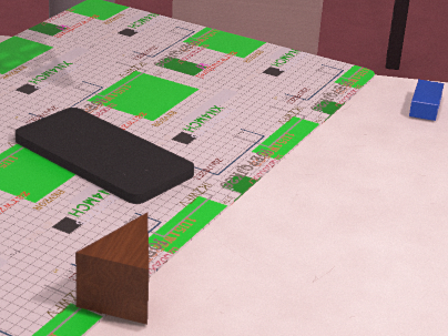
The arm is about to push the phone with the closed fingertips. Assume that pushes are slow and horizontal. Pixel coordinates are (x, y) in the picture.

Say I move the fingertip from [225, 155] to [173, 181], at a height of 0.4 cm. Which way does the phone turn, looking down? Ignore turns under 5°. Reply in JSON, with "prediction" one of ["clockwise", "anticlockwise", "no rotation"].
{"prediction": "clockwise"}
